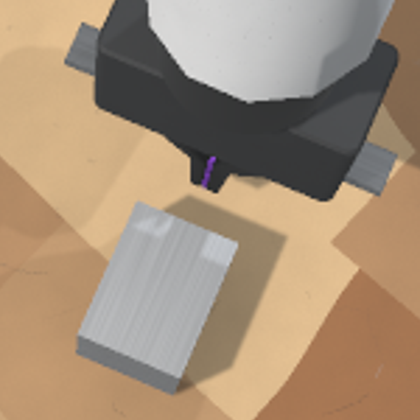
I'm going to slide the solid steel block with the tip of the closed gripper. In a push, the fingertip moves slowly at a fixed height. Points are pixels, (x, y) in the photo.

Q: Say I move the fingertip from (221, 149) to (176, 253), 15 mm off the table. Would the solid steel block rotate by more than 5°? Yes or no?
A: No
